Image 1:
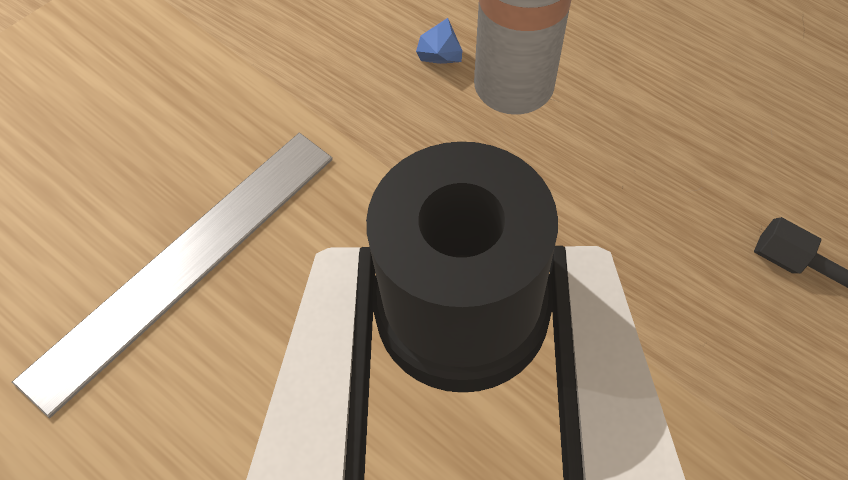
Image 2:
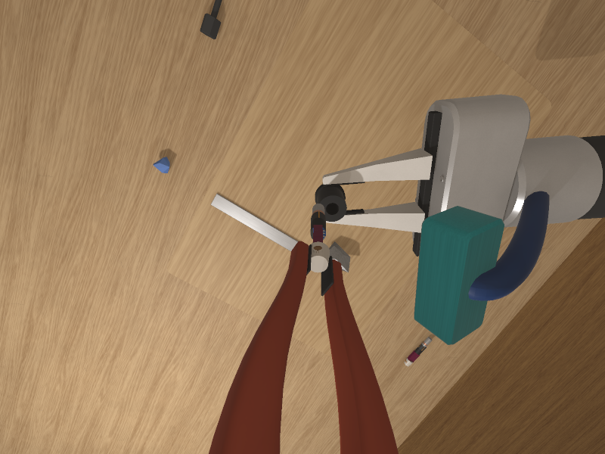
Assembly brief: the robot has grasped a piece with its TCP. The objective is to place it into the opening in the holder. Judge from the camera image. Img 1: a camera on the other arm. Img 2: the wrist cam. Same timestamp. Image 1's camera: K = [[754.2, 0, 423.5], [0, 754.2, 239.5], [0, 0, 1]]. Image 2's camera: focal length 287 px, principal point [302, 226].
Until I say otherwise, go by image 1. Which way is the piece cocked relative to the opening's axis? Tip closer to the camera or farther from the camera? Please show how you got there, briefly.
If it were straight, the piece would be seen about 41° from end-on
It's seen about 44° from end-on
Its rear end leans 44 - 41 = 3° farther from the camera, so its tip points closer to the camera
So: Closer
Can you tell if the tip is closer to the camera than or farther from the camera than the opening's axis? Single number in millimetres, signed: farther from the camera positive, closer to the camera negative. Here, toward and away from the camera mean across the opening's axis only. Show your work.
Image 1: tip at [513, 85], opening at [461, 219]
Image 2: tip at [318, 208], opening at [332, 208]
Let g be the gap along the axis, d the offset away from image 1's camera, and s the offset to the right in image 1
s ≈ 5.2 mm
In image 1 it looks 14.7 mm out along the axis: 0.51 g + 0.86 d - 0.05 s = 14.7
In image 2 it looks -9.8 mm across the axis (right is positive): -0.98 d + 0.21 s = -9.8
Solving: g = 10.6 mm, d = 11.1 mm
So: 11.1
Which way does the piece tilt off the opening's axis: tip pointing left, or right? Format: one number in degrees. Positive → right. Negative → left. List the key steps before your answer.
Tip at [513, 85]
10 mm back along its center line: [522, 15]
If it were straight, that would be at [519, 18]
The difference has a component of 2.8 px right
At about 10.14 px/mm, that's 2.8 / 10.14 = 0.3 mm
Its rear end leans asin(0.3 / 10) = 2° that way, so its tip points left
So: -2
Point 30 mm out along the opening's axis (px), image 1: [460, 32]
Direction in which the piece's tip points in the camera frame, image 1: [0.02, 0.53, 0.85]
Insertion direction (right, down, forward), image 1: [0.05, 0.48, 0.87]
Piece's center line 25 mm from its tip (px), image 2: [318, 224]
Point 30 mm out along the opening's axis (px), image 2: [336, 227]
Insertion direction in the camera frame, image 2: [0.00, -0.48, 0.88]
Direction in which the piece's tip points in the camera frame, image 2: [0.05, -0.45, 0.89]
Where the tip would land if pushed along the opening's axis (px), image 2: [317, 203]
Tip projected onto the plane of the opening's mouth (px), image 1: [508, 142]
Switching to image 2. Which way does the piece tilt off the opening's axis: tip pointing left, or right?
Right
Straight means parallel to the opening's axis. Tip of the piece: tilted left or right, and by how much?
Right by 3°
